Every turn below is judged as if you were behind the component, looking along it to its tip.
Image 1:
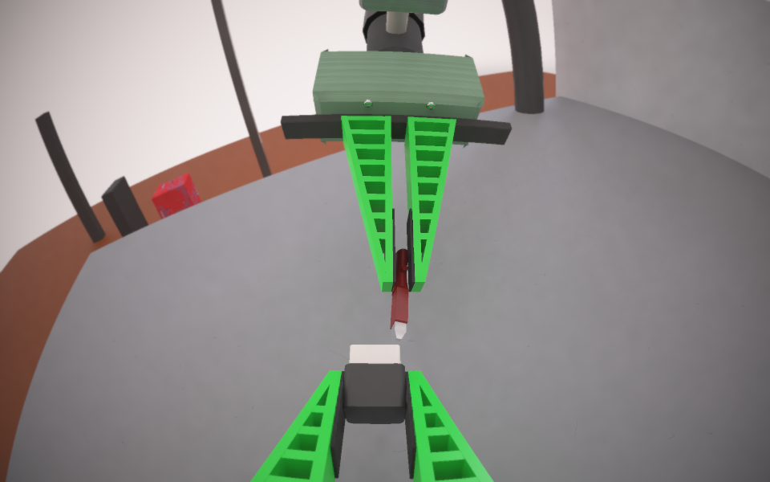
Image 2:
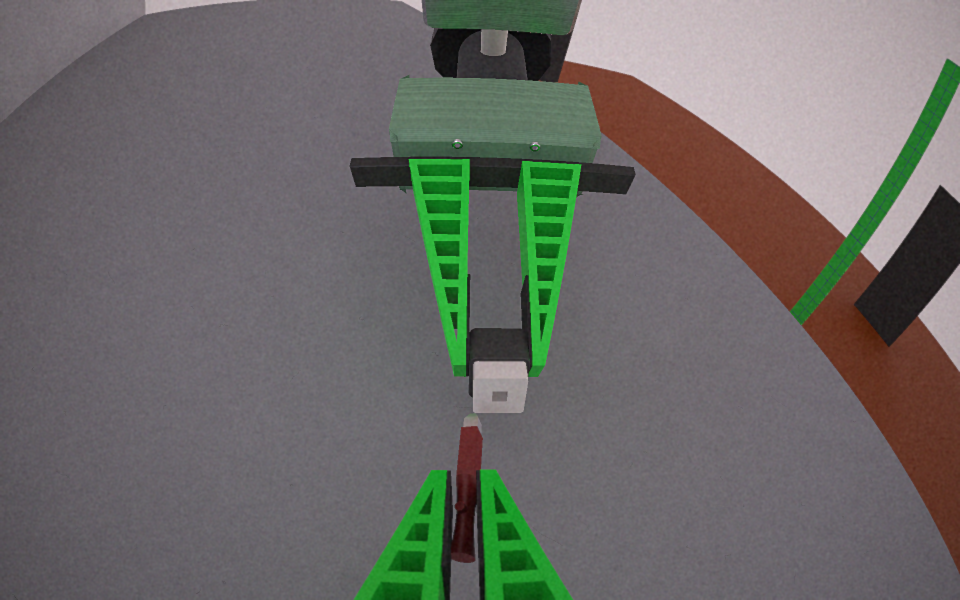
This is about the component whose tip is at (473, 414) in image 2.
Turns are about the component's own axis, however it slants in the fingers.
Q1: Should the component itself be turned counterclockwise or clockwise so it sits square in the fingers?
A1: clockwise
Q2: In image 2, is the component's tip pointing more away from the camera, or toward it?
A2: away
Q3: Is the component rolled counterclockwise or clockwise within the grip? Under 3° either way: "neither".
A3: counterclockwise
